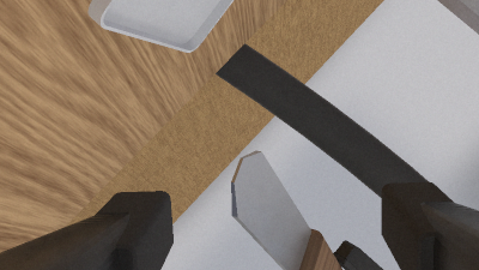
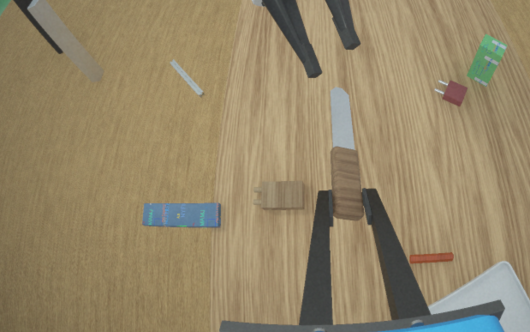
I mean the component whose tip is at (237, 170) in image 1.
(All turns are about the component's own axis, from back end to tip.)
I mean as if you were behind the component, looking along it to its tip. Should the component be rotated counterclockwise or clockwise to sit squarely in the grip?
counterclockwise
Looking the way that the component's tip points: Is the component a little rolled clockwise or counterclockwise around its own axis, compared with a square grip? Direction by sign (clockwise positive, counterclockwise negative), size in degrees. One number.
+20
